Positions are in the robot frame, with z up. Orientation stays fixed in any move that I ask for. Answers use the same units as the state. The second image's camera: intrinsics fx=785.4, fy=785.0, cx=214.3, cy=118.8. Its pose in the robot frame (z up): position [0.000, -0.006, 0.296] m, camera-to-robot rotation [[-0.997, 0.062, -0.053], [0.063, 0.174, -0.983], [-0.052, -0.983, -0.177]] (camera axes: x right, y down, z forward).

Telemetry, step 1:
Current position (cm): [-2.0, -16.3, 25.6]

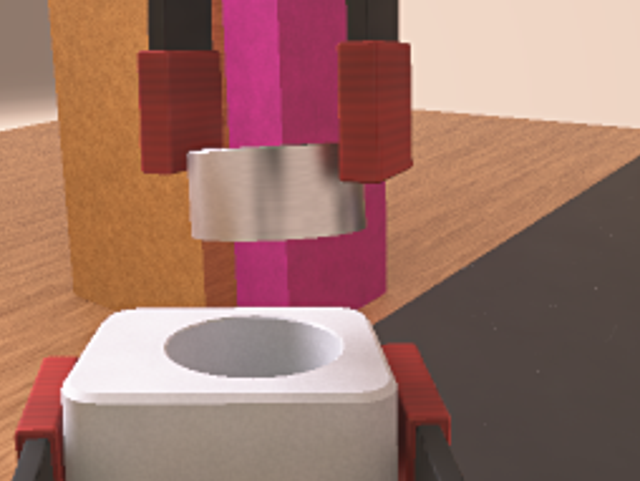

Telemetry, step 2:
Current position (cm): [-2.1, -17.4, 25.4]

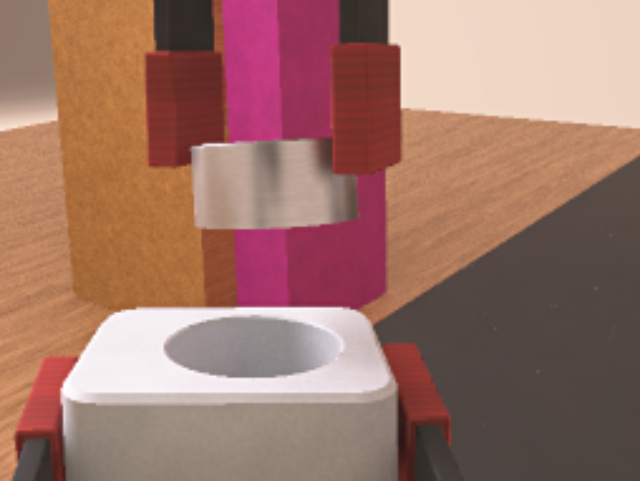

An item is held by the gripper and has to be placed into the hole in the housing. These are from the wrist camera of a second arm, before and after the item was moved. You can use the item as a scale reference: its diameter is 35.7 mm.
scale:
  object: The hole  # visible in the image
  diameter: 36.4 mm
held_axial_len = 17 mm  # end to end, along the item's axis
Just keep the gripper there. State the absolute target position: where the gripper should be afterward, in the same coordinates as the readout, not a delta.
[-2.1, -17.4, 25.4]
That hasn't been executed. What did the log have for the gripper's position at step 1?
[-2.0, -16.3, 25.6]
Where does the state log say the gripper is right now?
[-2.1, -17.4, 25.4]
